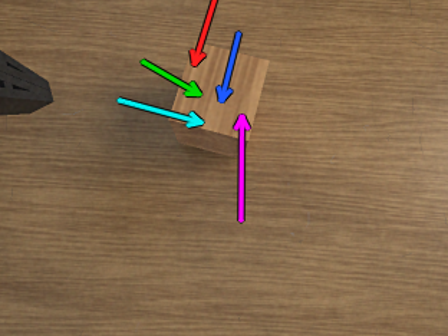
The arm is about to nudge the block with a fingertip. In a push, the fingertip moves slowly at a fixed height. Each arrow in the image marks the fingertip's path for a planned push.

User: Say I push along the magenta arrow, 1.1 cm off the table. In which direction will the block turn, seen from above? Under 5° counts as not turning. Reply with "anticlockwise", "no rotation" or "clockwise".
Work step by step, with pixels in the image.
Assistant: The push goes from [241, 220] to [242, 116].
In the image, it goes mostly up.
The center of mass is at [219, 105]. Projected to the push's height, it's at [219, 114].
The push's line passes right of the center of mass.
Pushing up, right of the center of mass, turns it counterclockwise.
Answer: anticlockwise
